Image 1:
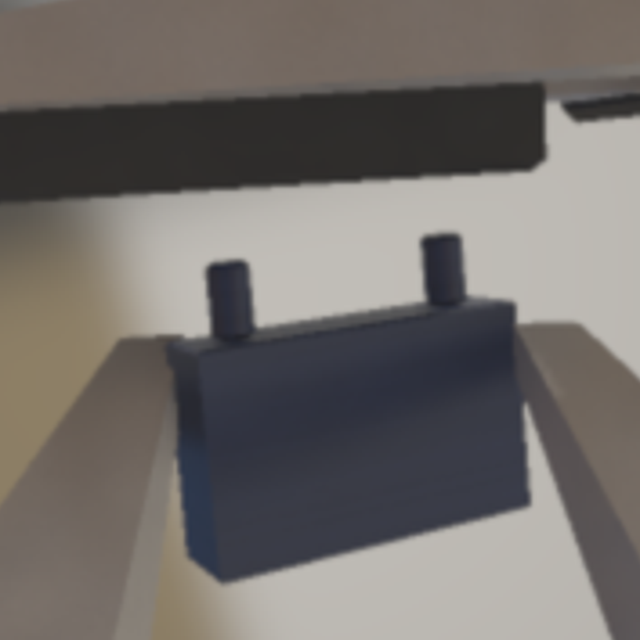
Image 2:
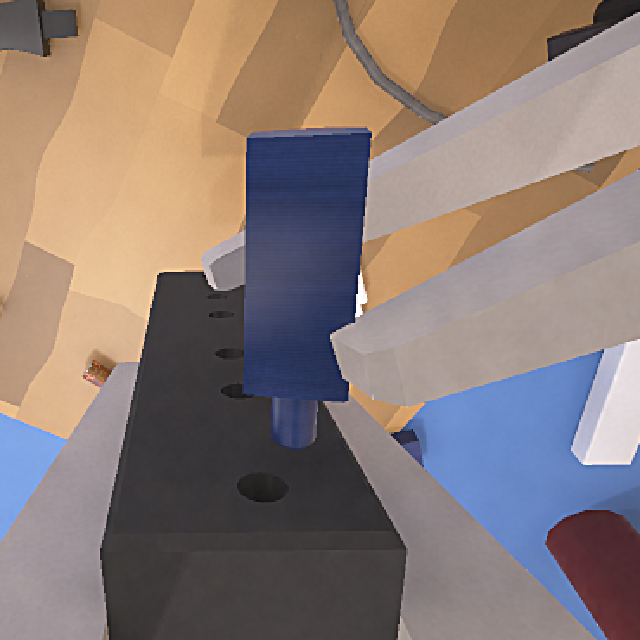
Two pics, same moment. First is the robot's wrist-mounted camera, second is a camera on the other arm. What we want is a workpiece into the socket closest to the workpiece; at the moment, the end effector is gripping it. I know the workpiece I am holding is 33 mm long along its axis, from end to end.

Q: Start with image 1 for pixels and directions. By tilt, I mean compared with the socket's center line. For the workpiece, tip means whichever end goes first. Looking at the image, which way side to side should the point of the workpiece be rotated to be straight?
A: Right
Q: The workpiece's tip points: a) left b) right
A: a
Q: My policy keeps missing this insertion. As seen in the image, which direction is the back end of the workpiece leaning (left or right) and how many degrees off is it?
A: Right, 2.2 degrees
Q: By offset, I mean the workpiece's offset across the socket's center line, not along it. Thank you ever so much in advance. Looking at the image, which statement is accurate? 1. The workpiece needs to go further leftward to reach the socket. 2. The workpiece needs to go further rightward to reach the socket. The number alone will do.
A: 1
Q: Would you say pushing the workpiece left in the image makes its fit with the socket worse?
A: No
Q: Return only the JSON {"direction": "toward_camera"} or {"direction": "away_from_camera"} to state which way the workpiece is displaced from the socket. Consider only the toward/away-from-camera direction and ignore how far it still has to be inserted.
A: {"direction": "toward_camera"}
